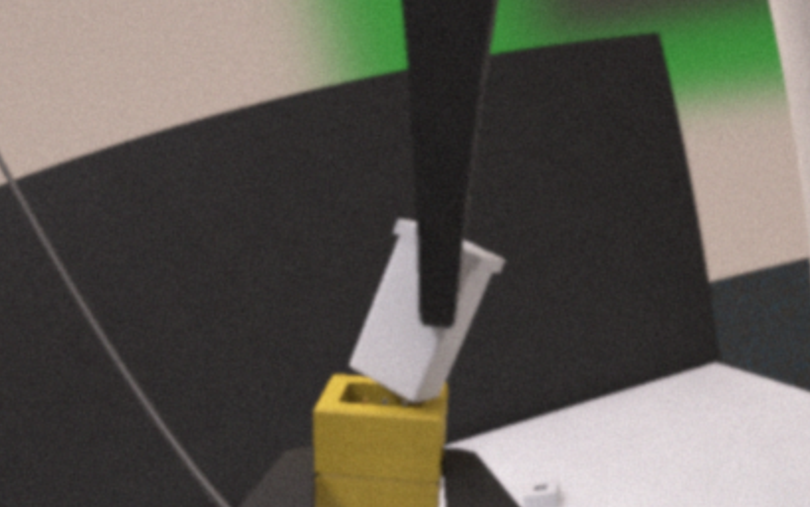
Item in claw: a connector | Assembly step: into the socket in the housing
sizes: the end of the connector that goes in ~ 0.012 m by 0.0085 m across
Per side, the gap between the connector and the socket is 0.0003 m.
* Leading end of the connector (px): (394, 381)
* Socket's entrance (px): (384, 394)
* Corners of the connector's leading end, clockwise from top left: (347, 366), (375, 361), (439, 397), (414, 404)
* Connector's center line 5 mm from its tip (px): (406, 351)
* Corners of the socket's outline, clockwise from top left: (347, 381), (428, 387), (423, 409), (337, 402)
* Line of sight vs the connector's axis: 73 degrees
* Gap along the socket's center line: 2 mm
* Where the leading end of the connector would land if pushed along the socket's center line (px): (393, 396)
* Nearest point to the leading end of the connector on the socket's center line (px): (384, 379)
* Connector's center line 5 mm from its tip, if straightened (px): (395, 349)
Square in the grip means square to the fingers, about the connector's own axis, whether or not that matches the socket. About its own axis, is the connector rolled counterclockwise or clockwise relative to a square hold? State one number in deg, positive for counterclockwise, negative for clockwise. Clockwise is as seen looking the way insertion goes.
-24
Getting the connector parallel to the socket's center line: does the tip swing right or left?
Right
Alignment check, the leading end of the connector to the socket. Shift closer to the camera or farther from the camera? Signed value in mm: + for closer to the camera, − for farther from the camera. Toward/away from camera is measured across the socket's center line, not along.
-1
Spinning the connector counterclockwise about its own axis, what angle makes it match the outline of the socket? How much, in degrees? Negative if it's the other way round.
23
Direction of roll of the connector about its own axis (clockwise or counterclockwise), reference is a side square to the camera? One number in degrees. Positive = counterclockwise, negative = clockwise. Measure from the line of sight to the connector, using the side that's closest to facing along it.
-23
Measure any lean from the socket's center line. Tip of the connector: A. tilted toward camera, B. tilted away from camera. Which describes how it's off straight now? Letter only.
A
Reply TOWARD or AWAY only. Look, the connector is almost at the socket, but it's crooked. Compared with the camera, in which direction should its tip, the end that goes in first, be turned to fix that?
AWAY
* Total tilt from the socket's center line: 20 degrees
